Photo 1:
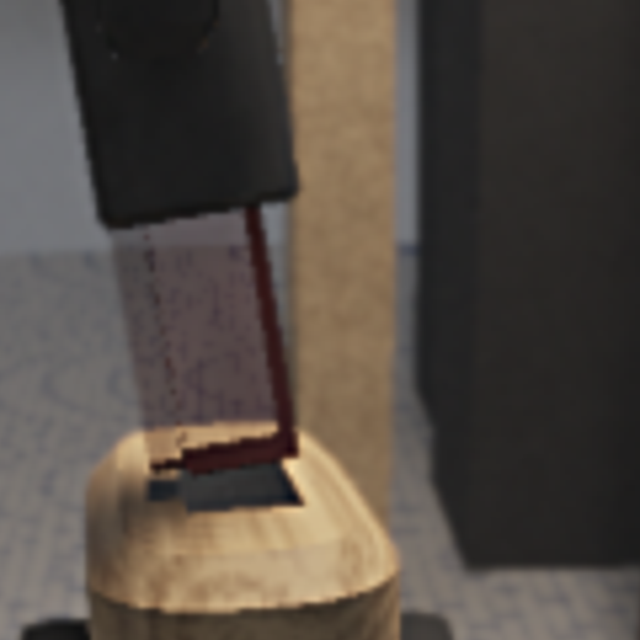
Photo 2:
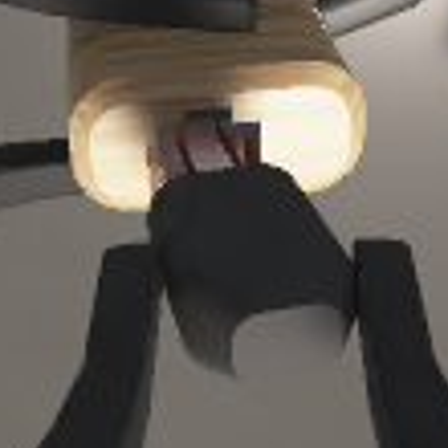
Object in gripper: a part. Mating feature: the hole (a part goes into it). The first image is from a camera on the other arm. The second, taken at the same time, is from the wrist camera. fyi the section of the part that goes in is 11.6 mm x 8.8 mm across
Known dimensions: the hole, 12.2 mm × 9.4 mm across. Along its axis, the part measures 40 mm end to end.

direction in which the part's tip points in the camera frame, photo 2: [-0.20, -0.45, 0.87]
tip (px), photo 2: (196, 163)
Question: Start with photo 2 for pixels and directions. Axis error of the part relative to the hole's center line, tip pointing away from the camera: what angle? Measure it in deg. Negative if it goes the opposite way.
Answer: 5
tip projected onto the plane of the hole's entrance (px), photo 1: (238, 491)
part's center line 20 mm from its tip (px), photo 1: (184, 135)
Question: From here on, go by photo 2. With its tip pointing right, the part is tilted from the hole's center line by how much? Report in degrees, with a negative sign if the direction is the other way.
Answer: -6
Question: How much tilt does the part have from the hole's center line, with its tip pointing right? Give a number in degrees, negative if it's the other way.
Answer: -6
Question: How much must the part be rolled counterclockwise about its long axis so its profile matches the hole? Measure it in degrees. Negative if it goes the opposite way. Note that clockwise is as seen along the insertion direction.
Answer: 0
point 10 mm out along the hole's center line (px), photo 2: (220, 195)
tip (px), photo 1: (237, 453)
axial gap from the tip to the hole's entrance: 2.5 mm
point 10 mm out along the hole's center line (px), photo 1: (230, 329)
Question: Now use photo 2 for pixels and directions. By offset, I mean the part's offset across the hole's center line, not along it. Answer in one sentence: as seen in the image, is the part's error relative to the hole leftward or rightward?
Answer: Its error is leftward.
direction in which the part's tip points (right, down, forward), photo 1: [0.16, 0.94, 0.29]
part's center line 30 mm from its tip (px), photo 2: (260, 288)
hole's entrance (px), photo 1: (236, 483)
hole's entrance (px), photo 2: (209, 152)
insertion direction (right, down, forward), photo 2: [-0.12, -0.56, 0.82]
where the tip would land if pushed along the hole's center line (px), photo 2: (194, 153)
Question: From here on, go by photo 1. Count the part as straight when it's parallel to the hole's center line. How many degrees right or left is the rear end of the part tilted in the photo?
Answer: 7° left.
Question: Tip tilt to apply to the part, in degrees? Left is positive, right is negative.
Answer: +7°
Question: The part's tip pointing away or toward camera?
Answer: toward
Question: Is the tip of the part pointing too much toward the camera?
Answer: Yes
